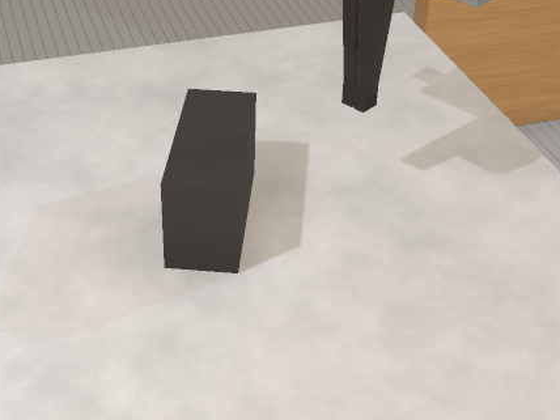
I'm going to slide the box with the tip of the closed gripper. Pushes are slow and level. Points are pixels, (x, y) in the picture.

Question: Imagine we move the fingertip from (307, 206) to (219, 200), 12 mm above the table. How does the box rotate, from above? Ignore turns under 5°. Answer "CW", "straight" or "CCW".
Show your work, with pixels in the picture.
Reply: In the picture, it goes mostly left.
The center of mass is at (212, 177). Projected to the push's height, it's at (212, 200).
The push's line passes through the center of mass.
Pushing left, through the center of mass, slides it with almost no turn.
Answer: straight
